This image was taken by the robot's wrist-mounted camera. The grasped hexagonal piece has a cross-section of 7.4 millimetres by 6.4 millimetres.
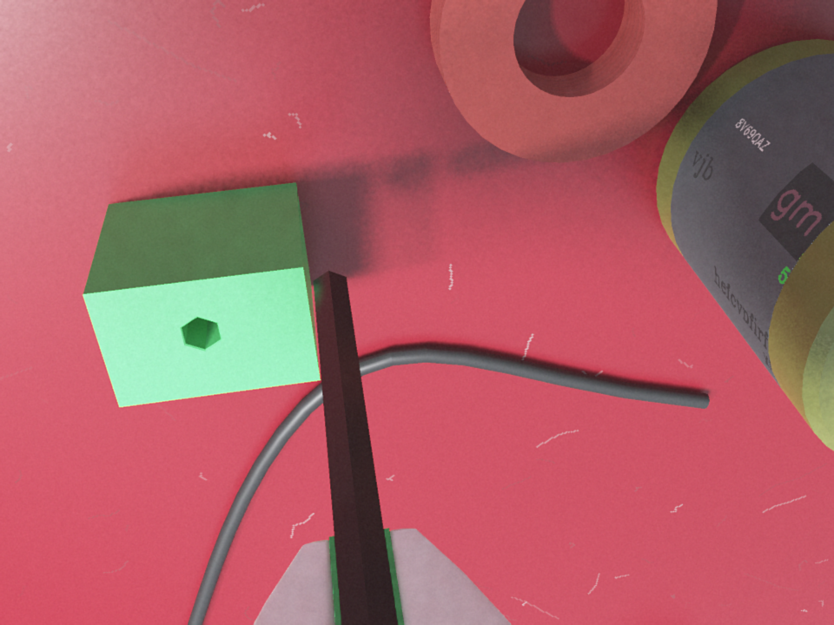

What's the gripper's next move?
Swing the grasped hexagonal piece's back end 3.1° away from the camera, pivoting on its tip. Shift the grasped hexagonal piece 24.9 mm left and 11.7 mm away from the camera. Then guide it straight in.
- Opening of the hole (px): x=201, y=334
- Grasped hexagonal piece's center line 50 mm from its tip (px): x=350, y=459
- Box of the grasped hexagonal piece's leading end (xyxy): [313, 271, 348, 302]
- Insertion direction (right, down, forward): [-0.14, -0.57, 0.81]
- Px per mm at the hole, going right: 5.2
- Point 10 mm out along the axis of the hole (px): x=198, y=365
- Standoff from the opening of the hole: 1.6 mm
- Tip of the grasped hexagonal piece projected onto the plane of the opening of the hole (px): x=330, y=282
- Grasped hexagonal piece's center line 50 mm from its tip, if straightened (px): x=353, y=472
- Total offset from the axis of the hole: 27.5 mm
